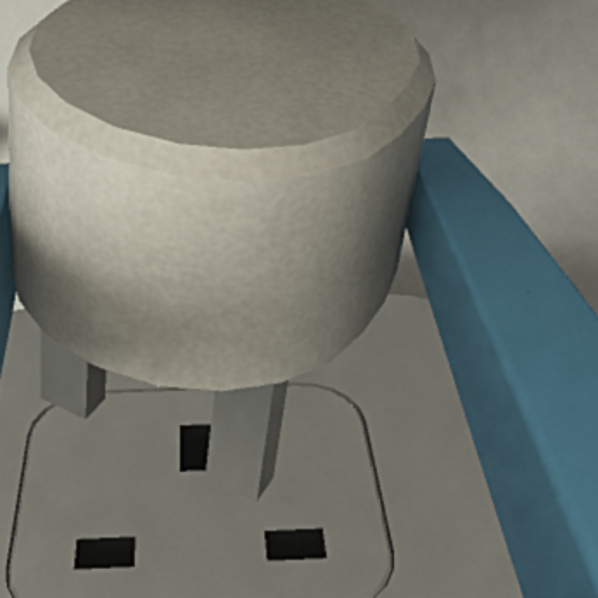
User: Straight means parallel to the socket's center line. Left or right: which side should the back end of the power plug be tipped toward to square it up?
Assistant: Left

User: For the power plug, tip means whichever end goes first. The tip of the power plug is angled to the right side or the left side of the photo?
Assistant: It is angled to the left side.

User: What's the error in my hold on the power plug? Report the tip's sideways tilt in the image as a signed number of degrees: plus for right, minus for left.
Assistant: -5.9°

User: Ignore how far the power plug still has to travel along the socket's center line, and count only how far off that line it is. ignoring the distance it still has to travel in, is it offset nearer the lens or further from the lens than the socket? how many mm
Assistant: further from the lens, 2 mm

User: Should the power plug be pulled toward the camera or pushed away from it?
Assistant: pulled

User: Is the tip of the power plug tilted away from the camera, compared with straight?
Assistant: Yes

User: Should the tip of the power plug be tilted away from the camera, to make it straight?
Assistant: No

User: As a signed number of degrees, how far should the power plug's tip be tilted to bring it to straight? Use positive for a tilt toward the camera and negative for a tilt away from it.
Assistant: +3.9°

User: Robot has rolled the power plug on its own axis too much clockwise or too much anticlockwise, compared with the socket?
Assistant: clockwise
